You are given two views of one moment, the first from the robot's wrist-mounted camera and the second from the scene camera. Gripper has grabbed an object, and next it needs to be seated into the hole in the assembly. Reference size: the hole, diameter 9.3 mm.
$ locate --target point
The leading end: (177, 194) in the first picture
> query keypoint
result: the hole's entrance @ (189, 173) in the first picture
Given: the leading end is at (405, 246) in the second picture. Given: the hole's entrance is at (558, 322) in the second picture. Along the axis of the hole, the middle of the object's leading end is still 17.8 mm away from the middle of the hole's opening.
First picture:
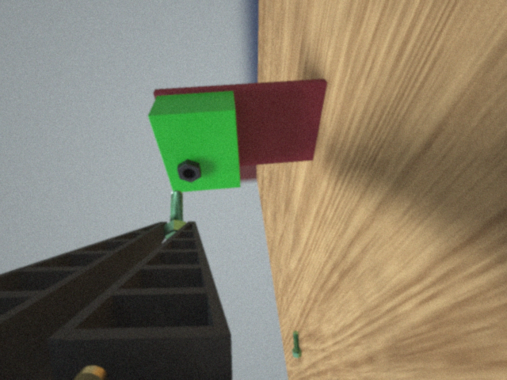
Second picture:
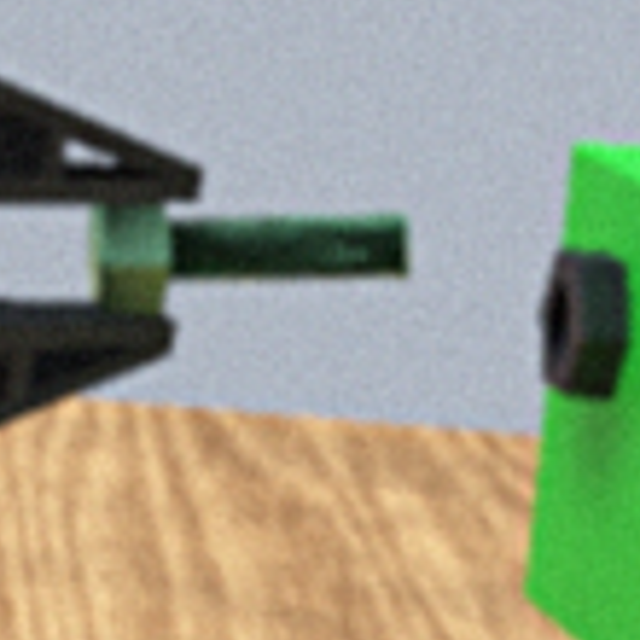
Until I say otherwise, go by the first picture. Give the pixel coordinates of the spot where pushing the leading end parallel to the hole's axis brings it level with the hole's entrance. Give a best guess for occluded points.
(180, 177)
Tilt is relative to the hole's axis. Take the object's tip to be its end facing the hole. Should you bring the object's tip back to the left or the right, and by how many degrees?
The right, 6.2°
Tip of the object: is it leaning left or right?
Left.
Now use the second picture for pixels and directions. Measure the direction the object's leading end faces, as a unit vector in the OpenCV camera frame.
[0.98, -0.03, 0.18]
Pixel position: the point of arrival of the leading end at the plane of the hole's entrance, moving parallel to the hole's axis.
(559, 256)
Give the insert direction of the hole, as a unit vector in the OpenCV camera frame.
[0.96, 0.05, 0.26]
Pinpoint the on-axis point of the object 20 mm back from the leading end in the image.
(226, 249)
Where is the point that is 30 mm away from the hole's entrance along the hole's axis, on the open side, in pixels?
(297, 305)
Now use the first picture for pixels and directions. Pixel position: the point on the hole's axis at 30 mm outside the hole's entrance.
(185, 203)
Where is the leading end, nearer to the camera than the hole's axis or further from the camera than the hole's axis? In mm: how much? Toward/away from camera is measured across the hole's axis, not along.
5 mm further
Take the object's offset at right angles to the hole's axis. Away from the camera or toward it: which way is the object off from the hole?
away
